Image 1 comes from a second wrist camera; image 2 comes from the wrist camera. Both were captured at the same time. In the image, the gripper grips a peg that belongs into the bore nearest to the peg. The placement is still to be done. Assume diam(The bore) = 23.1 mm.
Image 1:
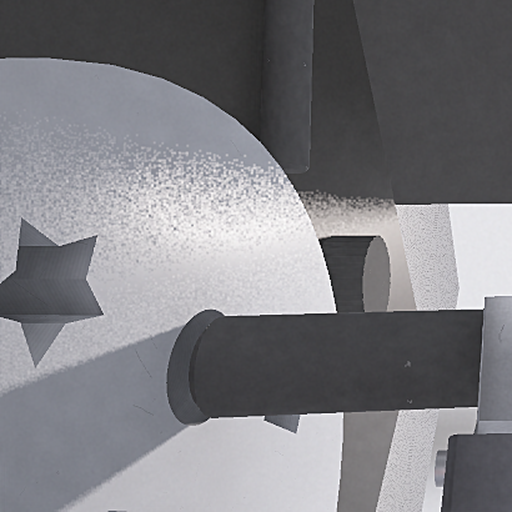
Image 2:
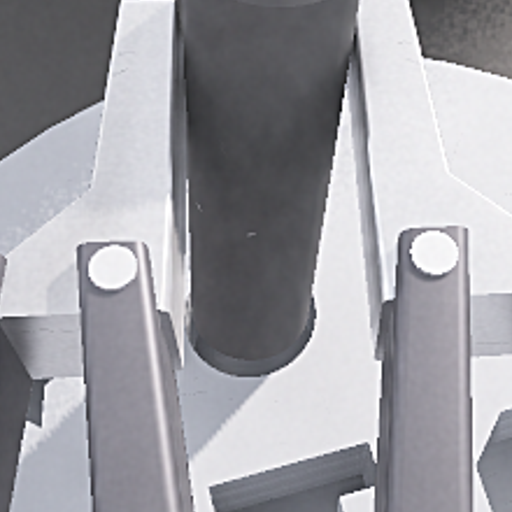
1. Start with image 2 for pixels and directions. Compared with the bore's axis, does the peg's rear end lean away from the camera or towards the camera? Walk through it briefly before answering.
If it were straight, the peg would be seen about 23° from end-on
It's seen about 27° from end-on
Its rear end leans 27 - 23 = 4° away from the camera, so its tip points towards the camera
Answer: Away
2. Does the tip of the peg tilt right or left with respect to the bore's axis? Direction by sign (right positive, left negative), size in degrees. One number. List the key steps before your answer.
Tip at (250, 310)
50 mm back along its center line: (261, 138)
If it were straight, that would be at (236, 164)
The difference has a component of 28.2 px right
At about 7.48 px/mm, that's 28.2 / 7.48 = 3.8 mm
Its rear end leans asin(3.8 / 50) = 4° that way, so its tip points left
Answer: -4
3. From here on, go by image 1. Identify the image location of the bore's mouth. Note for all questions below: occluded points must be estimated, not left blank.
(204, 366)
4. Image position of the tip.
(209, 366)
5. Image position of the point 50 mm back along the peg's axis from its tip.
(454, 357)
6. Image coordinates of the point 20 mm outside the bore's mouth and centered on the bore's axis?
(300, 366)
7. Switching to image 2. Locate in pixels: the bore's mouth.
(250, 313)
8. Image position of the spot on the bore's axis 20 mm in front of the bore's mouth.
(245, 264)
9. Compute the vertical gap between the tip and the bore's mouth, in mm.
1.0 mm
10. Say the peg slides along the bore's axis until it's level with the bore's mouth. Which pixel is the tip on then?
(250, 313)
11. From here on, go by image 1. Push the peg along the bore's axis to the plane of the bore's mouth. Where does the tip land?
(205, 366)
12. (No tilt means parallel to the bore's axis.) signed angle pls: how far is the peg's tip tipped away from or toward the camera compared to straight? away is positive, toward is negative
-6°
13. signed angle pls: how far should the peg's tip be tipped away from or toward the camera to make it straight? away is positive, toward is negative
+6°
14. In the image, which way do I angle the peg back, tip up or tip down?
Tip up
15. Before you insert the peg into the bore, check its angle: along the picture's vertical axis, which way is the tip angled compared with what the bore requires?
Down
